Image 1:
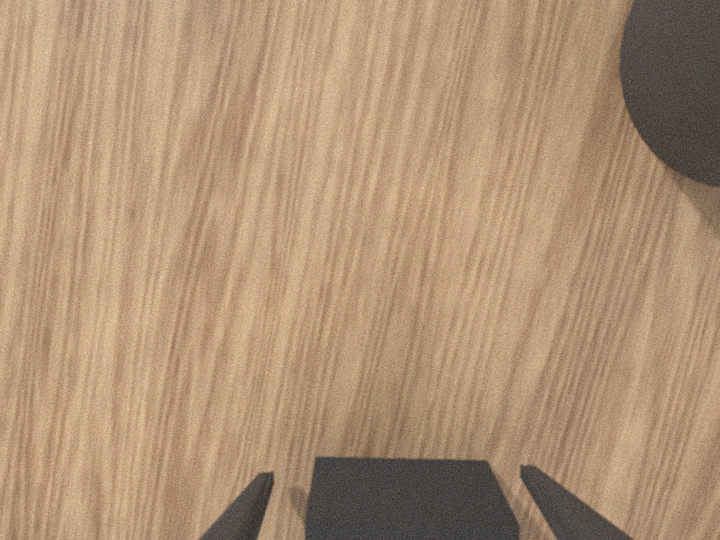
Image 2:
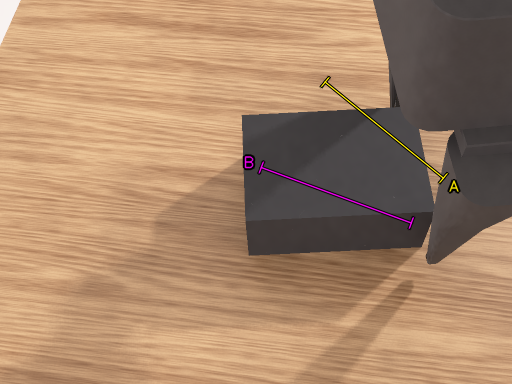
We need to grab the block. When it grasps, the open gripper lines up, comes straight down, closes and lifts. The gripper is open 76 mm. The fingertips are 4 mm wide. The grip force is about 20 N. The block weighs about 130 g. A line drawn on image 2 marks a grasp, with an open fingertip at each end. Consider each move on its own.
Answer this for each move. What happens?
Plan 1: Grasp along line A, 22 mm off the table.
It slips out as the fingers close.
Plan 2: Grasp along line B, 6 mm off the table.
A finger hits the block on the way in.
